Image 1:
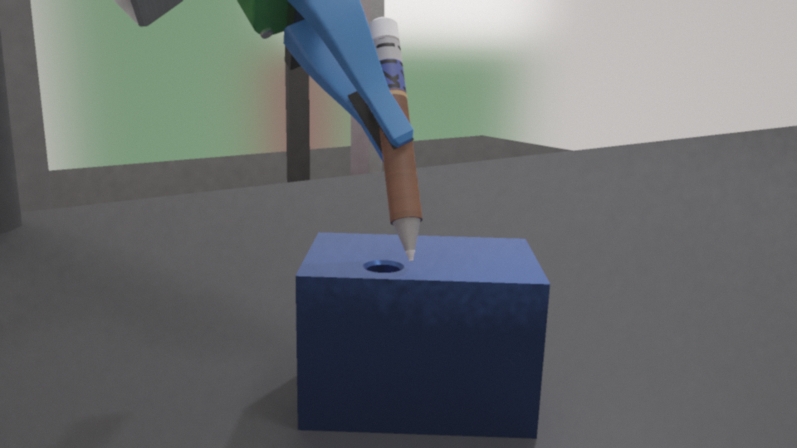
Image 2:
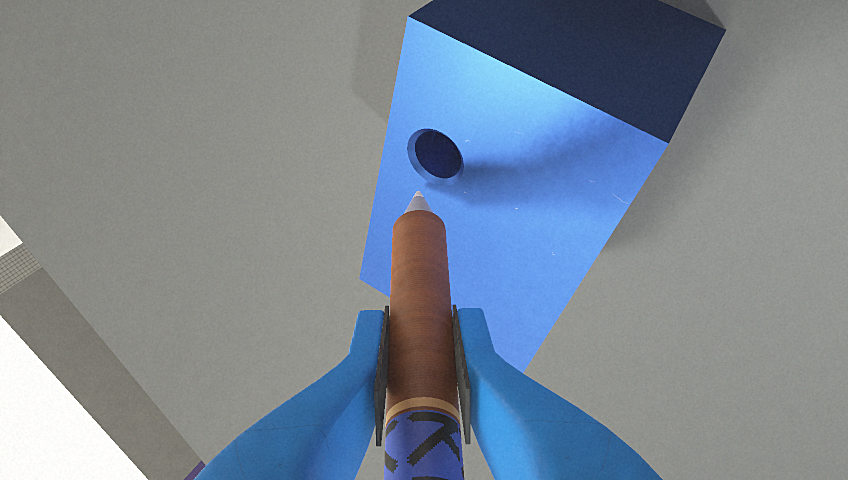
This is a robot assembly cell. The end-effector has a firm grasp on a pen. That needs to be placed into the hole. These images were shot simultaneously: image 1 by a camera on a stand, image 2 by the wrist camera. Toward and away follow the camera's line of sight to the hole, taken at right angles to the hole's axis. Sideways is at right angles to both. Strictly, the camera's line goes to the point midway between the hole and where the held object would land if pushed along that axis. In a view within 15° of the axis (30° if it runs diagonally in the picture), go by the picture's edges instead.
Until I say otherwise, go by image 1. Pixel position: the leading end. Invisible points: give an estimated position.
(411, 260)
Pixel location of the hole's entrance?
(383, 266)
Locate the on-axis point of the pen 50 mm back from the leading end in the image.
(394, 122)
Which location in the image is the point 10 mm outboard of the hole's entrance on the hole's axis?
(384, 237)
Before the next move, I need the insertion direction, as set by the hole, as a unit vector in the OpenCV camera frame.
[-0.03, 0.97, 0.26]
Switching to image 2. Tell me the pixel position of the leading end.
(418, 193)
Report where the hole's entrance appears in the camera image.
(434, 158)
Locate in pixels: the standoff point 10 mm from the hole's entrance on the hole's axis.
(410, 181)
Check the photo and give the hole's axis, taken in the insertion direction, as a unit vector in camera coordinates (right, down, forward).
[0.50, -0.57, 0.65]
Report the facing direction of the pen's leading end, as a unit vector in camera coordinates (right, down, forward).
[-0.02, -0.64, 0.77]
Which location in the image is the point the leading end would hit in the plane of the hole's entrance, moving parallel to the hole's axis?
(423, 187)
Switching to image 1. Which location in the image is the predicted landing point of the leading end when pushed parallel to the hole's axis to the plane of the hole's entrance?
(411, 267)
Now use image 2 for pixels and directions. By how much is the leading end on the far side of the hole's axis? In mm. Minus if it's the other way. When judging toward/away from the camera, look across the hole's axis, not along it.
8.8
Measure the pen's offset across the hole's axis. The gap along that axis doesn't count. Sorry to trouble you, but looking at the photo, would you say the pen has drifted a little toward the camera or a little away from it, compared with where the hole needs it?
away
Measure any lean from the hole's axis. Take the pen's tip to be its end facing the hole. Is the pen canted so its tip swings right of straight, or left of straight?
Left
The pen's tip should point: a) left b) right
b
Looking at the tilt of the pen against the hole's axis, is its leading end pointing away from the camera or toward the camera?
away
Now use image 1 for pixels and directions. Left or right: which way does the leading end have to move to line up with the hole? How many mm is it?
left, 9.2 mm
